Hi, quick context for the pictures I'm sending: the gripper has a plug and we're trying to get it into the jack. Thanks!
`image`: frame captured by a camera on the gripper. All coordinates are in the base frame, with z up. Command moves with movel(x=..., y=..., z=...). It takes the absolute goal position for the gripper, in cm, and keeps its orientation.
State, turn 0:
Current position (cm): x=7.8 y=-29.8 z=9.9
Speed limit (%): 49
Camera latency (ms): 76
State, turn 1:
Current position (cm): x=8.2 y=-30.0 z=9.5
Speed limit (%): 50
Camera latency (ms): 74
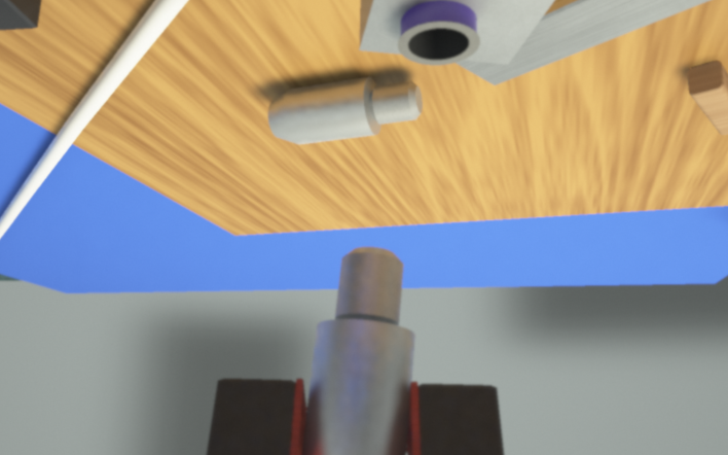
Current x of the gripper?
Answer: 8.2
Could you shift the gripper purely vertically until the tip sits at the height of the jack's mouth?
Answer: movel(x=8.2, y=-30.0, z=5.3)
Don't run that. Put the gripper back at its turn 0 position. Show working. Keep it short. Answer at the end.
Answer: Now at x=8.2 y=-30.0 z=9.5
Move by x=-0.4 y=0.2 z=0.4
x: 8.2 - 0.4 = 7.8
y: -30.0 + 0.2 = -29.8
z: 9.5 + 0.4 = 9.9
Final answer: movel(x=7.8, y=-29.8, z=9.9)
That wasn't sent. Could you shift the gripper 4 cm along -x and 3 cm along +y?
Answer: movel(x=4.2, y=-27.0, z=9.5)
